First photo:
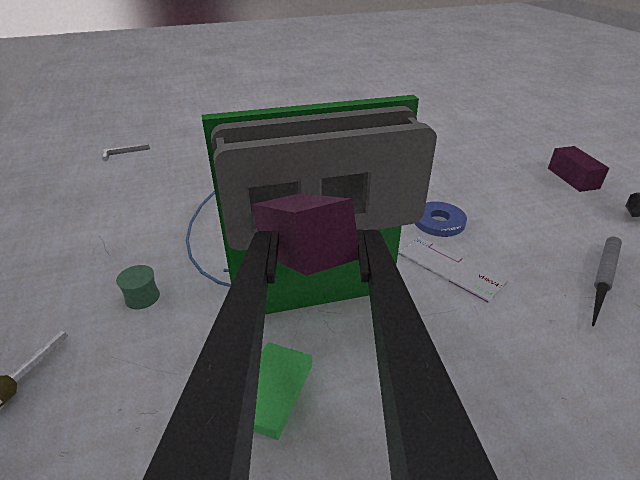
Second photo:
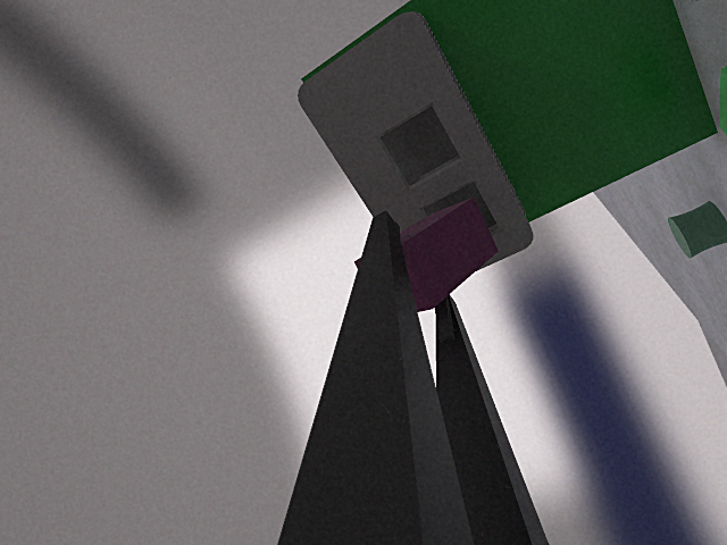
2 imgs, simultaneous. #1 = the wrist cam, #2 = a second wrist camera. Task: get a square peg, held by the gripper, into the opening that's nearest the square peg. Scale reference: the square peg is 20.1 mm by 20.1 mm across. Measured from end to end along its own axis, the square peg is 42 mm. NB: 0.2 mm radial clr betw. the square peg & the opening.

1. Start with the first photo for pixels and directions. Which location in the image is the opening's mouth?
[275, 207]

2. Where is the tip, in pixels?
[280, 223]

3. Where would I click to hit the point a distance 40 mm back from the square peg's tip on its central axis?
[325, 235]

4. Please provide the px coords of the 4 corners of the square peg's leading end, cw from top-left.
[251, 204], [298, 193], [307, 241], [262, 253]

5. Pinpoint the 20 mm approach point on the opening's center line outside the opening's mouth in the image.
[284, 234]

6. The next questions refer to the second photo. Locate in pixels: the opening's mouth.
[461, 219]

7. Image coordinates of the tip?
[462, 232]

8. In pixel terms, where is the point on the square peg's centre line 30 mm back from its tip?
[414, 267]

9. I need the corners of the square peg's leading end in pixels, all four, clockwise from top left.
[428, 215], [473, 196], [498, 251], [451, 264]

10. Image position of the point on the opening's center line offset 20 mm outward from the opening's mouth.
[462, 242]

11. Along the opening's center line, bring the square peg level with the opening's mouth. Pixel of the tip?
[461, 219]

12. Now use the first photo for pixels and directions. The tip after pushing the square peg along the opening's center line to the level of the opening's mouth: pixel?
[275, 207]

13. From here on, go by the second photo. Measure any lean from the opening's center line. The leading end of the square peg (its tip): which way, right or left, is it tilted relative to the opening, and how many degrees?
Right, 30°

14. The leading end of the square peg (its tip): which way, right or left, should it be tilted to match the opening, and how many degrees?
Left, 30°
